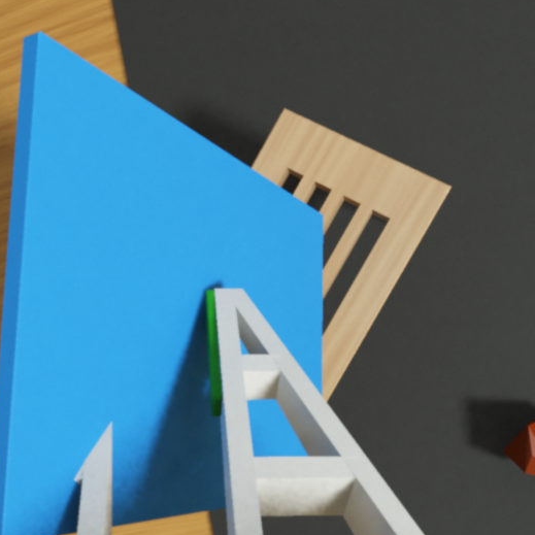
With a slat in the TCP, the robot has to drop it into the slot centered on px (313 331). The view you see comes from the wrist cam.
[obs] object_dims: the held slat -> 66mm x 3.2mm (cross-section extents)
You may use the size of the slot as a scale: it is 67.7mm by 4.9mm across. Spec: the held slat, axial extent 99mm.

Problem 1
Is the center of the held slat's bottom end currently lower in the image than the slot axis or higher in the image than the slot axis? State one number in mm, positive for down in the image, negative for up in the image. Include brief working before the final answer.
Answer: Leading end at x=316, y=349, slot at x=313, y=331
Gap along the axis ≈ 9.5 mm
Pushed straight in, it lands at x=318, y=349
Its miss has a component of 18.1 px down in the image
Scale that way ≈ 3.96 px/mm
Offset = 18.1 / 3.96 = 4.6 mm
Answer: 4.6
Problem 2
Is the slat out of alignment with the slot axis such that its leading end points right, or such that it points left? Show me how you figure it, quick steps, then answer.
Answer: Leading end at x=316, y=349
50 mm back along its center line: x=209, y=323
If it were straight, that would be at x=298, y=347
The difference has a component of 91.5 px left
At about 5.61 px/mm, that's 91.5 / 5.61 = 16.3 mm
Its tail end leans asin(16.3 / 50) = 19° that way, so its leading end points right
Answer: Right
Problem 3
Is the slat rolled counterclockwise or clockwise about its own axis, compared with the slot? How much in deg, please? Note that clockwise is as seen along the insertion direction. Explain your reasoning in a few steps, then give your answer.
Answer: Across its leading end, its midline runs from x=315, y=491 to x=317, y=216
Matched to the slot, that would run from x=251, y=466 to x=384, y=225
So it's rolled about 30° counterclockwise
Answer: 30° counterclockwise
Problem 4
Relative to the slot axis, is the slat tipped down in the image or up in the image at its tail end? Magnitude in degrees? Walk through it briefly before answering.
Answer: Leading end at x=316, y=349
50 mm back along its center line: x=209, y=323
If it were straight, that would be at x=298, y=347
The difference has a component of 25.7 px up in the image
At about 5.63 px/mm, that's 25.7 / 5.63 = 4.6 mm
Its tail end leans asin(4.6 / 50) = 5° that way, so its leading end points down in the image
Answer: 5° up
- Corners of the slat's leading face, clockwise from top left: x=311, y=216, x=323, y=215, x=321, y=491, x=308, y=490
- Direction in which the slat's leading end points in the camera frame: [0.56, 0.15, 0.81]
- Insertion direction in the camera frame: [0.27, 0.07, 0.96]
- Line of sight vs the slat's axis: 23°
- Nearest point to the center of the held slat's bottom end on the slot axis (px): x=311, y=330
